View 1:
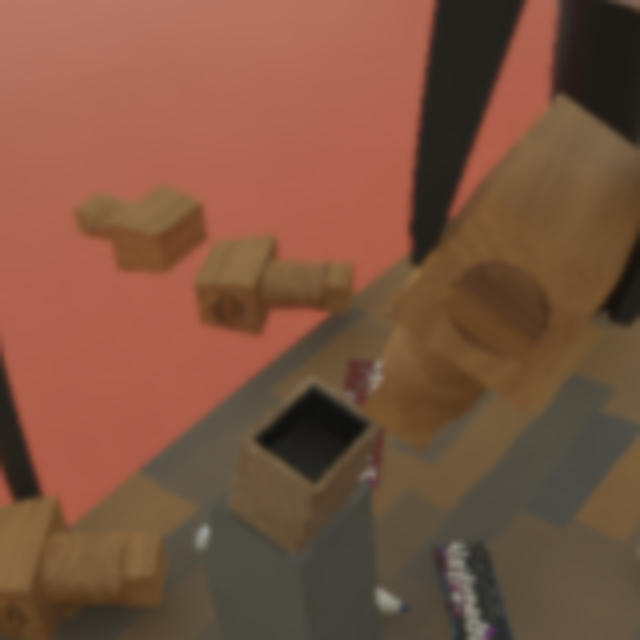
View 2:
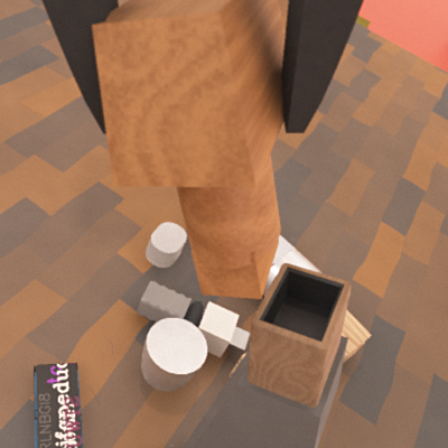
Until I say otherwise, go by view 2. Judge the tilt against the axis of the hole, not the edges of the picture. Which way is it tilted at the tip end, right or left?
right
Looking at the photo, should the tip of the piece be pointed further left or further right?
It should be pointed further left.
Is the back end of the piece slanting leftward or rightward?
It slants leftward.
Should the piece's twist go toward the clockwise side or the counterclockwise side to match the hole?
clockwise
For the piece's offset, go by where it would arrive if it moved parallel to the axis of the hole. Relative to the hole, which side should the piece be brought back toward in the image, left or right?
Right
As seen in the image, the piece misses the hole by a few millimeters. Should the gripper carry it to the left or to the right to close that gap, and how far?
To the right, 17.4 mm
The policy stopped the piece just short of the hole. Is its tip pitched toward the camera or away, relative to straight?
Its tip is pitched toward the camera.
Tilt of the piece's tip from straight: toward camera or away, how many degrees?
Toward, 2°
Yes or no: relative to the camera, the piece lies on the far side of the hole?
No
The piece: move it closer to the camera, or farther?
Farther
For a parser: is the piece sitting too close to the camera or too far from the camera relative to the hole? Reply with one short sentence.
It is too close to the camera.
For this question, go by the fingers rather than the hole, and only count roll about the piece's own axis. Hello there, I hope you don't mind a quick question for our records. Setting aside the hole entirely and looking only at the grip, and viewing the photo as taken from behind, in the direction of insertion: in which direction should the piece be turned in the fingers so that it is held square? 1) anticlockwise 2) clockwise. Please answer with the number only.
1
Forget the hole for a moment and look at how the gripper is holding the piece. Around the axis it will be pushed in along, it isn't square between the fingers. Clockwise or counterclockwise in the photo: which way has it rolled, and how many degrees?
clockwise, 18 degrees
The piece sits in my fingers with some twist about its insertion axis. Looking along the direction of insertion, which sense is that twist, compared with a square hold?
Clockwise
